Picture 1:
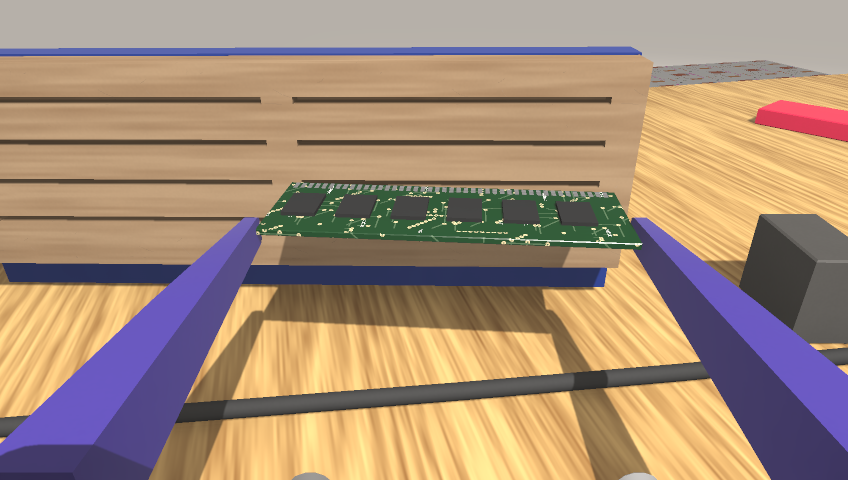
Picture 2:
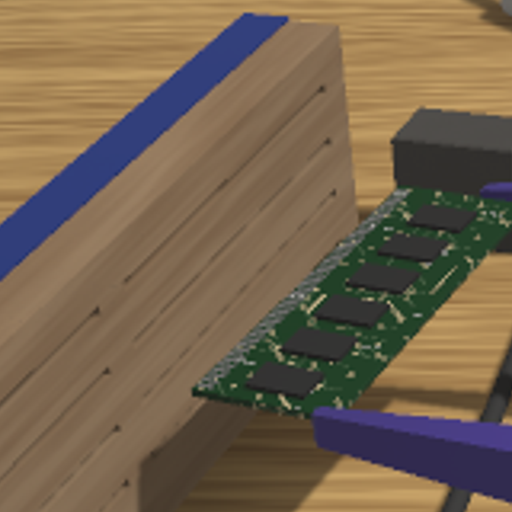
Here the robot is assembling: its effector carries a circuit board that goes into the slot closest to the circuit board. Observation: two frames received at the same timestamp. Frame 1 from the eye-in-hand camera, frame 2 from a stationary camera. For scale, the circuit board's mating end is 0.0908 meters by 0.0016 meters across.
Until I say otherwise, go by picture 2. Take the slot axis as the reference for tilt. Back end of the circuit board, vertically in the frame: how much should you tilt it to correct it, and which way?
2°, up
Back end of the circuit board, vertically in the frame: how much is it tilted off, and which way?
2°, down
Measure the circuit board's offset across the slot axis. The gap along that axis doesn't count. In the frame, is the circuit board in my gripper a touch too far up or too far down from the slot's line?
up
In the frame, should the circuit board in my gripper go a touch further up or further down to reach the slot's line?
down
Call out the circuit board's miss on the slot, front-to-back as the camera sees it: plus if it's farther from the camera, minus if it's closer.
-2 mm
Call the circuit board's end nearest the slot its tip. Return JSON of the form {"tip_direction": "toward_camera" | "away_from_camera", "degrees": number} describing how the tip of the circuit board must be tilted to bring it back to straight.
{"tip_direction": "toward_camera", "degrees": 3}
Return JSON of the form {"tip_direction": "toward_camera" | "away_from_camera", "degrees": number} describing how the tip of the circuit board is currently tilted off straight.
{"tip_direction": "away_from_camera", "degrees": 3}
